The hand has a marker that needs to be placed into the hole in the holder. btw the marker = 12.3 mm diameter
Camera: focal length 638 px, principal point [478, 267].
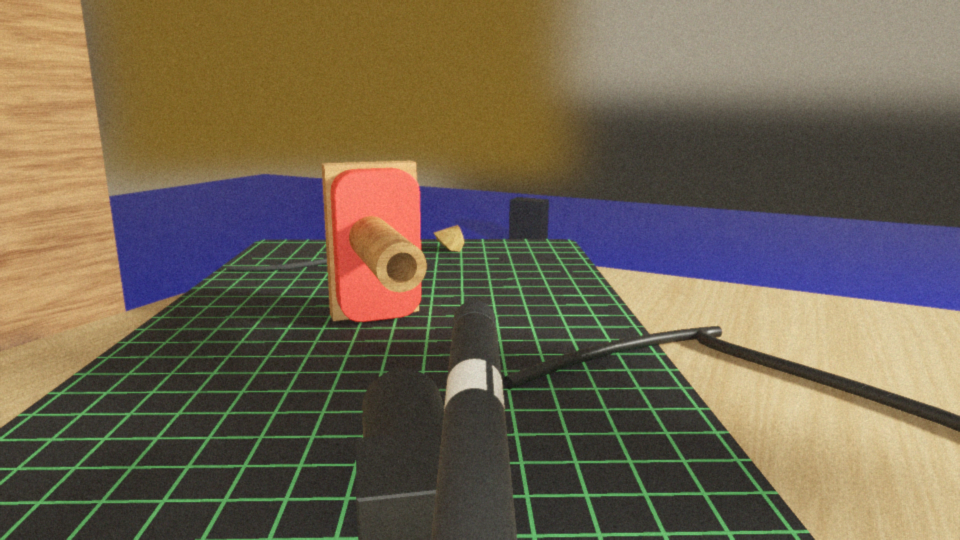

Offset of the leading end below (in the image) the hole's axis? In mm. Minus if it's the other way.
-5
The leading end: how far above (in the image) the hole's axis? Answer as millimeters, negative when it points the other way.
5
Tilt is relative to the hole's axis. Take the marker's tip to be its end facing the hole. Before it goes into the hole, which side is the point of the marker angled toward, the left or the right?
It's angled toward the right.
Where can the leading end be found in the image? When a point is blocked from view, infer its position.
[474, 319]
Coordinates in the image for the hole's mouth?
[401, 267]
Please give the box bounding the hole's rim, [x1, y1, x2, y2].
[386, 252, 417, 282]
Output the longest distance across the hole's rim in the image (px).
32 px
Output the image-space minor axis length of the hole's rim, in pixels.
29 px
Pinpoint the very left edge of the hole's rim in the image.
[386, 269]
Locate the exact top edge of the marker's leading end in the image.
[474, 302]
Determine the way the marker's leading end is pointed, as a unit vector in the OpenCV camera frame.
[0.00, -0.25, 0.97]
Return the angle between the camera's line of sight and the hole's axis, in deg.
20.7°
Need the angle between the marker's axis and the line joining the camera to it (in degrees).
18.9°
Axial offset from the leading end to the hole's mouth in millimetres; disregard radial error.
82 mm
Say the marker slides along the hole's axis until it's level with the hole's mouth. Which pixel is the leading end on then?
[402, 254]
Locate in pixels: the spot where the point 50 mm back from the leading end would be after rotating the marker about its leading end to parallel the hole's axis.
[556, 392]
